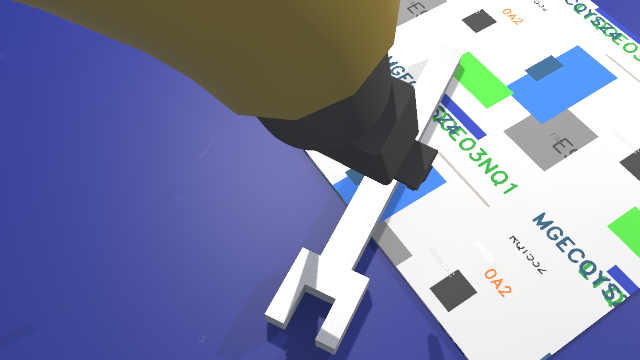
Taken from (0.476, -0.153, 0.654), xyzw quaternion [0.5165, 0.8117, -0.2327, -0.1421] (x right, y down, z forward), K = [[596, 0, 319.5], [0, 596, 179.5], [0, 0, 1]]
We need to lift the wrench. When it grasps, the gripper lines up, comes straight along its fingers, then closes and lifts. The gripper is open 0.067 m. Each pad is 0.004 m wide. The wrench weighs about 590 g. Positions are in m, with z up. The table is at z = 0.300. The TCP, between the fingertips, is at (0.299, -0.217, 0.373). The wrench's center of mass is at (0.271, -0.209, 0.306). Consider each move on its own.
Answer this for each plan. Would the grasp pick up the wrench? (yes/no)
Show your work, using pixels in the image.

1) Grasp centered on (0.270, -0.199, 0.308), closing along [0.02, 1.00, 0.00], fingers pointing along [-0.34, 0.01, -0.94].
Open fingertips: (348, 170) and (439, 207)
Their height above the table: 0.008 m
Way in: clear.
The fingers overlap it by 0.006 m from their tips.
Width at the pads: 0.020 m
Once gripped, the pads press on it head-on.
Weight: about 590 g
Center of mass: (378, 186)
The pads can hold that.
Answer: yes

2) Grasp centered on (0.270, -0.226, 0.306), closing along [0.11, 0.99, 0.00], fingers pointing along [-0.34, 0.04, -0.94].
Open fingertips: (314, 154) and (398, 197)
Their height above the table: 0.006 m
Way in: clear.
The fingers overlap it by 0.008 m from their tips.
Width at the pads: 0.021 m
Once gripped, the pads press on it head-on.
Weight: about 590 g
Center of mass: (378, 186)
The pads can hold that.
Answer: yes

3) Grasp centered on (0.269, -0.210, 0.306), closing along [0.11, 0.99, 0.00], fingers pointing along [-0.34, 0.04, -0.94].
Open fingertips: (335, 161) and (422, 205)
Their height above the table: 0.006 m
Way in: clear.
The fingers overlap it by 0.007 m from their tips.
Width at the pads: 0.021 m
Once gripped, the pads press on it about 5° from head-on.
Weight: about 590 g
Center of mass: (378, 186)
The pads can hold that.
Answer: yes

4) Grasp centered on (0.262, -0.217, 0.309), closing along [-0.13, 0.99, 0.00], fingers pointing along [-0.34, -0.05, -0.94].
Open fingertips: (326, 157) and (420, 181)
Their height above the table: 0.009 m
Way in: clear.
The fingers overlap it by 0.005 m from their tips.
Width at the pads: 0.021 m
Once gripped, the pads press on it about 5° from head-on.
Weight: about 590 g
Center of mass: (378, 186)
The pads can hold that.
Answer: yes

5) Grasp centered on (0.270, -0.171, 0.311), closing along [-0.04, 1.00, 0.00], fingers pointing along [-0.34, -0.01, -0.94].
Open fingertips: (385, 185) and (482, 219)
Their height above the table: 0.011 m
Way in: a finger hits the wrench at (384, 186).
Answer: no
